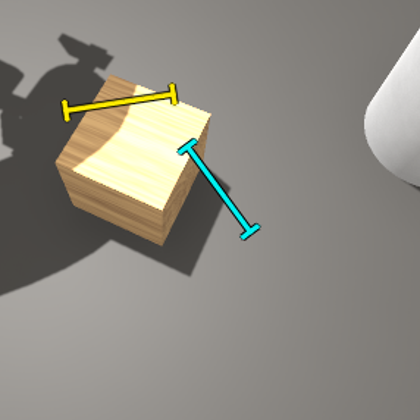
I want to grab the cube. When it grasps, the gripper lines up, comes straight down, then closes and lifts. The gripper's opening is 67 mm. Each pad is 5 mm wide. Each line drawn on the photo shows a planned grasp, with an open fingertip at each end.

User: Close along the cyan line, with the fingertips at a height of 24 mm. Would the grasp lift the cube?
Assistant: No.
